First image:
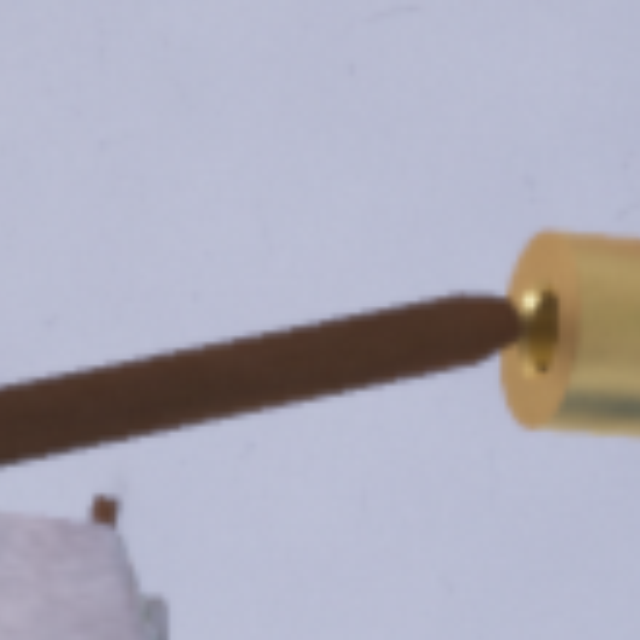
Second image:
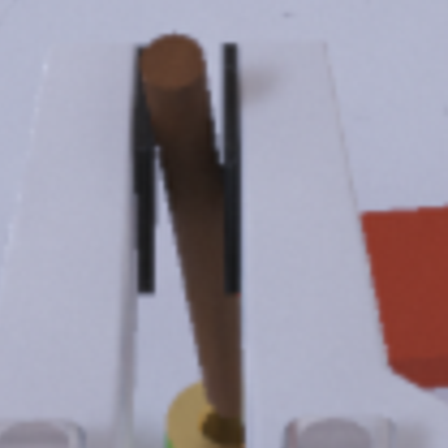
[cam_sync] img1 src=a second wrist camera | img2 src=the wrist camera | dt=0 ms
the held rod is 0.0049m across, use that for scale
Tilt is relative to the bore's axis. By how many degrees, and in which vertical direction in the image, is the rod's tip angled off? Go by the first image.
13.7° up

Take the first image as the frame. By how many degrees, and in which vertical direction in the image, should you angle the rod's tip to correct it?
13.7° down

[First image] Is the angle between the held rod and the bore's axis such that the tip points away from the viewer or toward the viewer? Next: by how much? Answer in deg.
15.6° away

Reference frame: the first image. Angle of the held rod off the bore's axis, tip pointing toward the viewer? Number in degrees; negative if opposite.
-15.6

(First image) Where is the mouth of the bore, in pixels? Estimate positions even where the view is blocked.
[538, 329]

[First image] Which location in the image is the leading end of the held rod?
[504, 321]

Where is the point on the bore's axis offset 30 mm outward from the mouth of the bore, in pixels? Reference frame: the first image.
[97, 293]

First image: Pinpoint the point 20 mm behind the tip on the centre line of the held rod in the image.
[248, 375]

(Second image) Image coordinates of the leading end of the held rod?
[230, 401]

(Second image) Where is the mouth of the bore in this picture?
[230, 421]

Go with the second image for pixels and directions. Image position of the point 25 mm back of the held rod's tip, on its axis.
[212, 291]

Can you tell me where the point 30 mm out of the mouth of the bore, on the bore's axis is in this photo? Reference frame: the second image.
[229, 197]

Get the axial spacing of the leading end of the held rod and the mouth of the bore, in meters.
0.0022

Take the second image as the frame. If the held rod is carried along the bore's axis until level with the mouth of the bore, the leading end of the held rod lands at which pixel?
[230, 416]

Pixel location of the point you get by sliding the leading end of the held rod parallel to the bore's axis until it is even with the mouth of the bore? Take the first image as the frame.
[535, 323]
